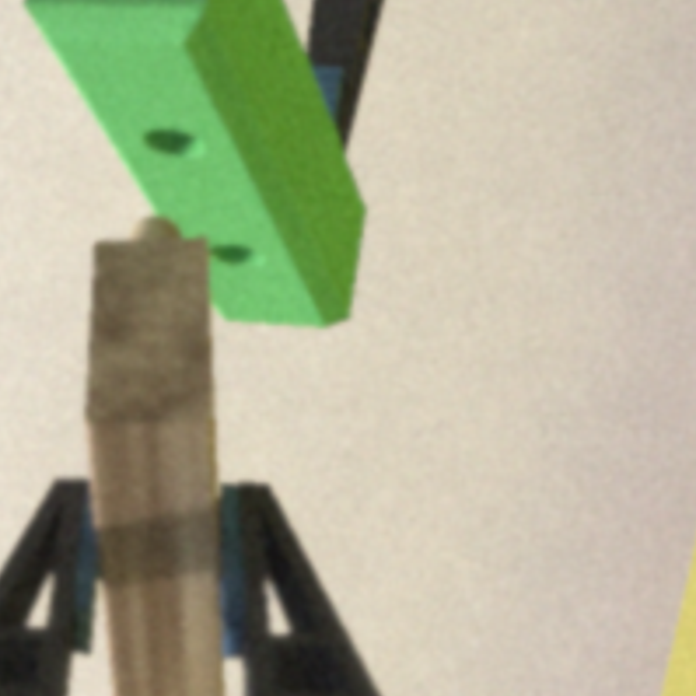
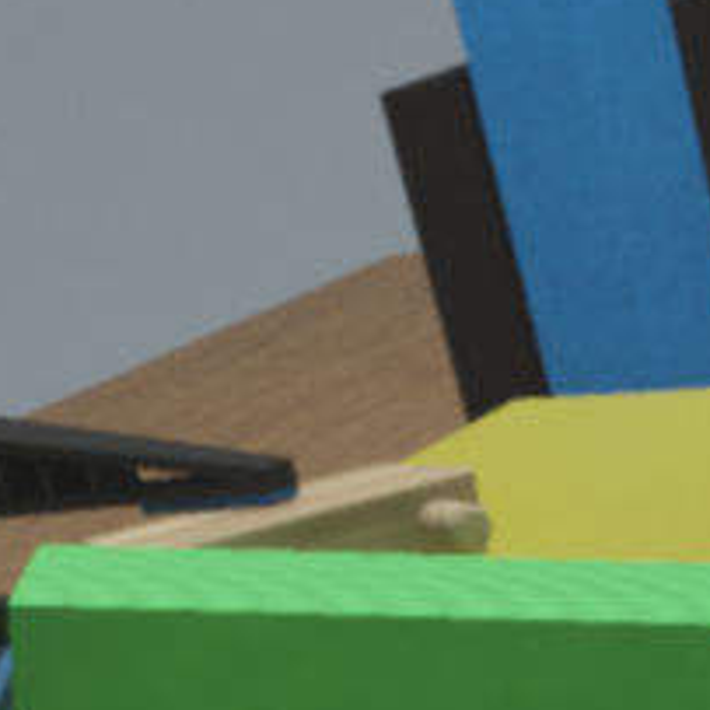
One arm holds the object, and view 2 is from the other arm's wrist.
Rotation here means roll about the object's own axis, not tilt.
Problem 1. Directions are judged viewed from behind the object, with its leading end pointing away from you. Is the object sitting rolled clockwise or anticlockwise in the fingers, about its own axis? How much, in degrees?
4° anticlockwise
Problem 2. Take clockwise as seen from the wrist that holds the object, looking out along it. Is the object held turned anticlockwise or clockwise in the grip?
anticlockwise
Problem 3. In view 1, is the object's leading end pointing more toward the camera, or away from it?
away
